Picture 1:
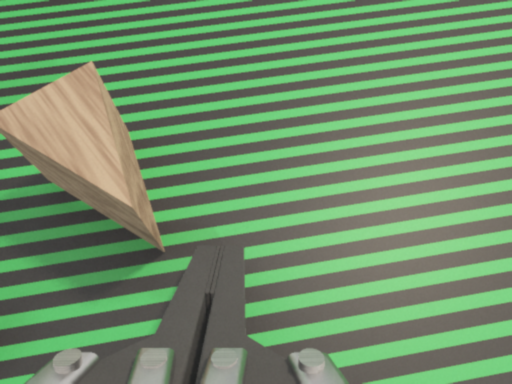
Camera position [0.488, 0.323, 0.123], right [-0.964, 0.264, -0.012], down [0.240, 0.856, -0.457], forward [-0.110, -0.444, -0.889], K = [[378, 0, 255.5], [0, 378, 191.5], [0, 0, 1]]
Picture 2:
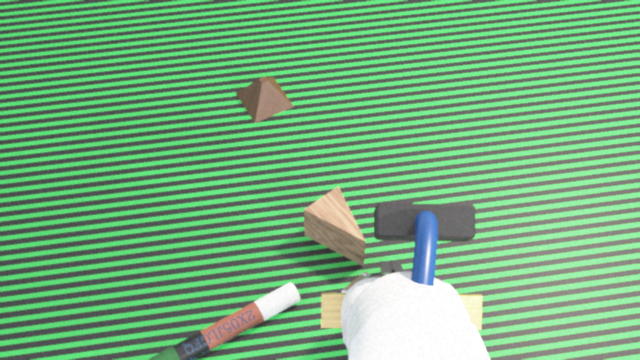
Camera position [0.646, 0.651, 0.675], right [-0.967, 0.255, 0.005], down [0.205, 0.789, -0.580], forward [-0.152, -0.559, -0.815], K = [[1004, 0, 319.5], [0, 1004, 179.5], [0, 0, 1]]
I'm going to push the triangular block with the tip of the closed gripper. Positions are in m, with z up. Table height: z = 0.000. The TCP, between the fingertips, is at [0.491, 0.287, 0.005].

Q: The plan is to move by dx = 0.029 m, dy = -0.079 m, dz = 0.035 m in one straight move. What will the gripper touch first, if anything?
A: The triangular block

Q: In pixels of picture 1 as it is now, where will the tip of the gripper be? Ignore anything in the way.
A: [65, 26]

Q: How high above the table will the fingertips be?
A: 0.041 m
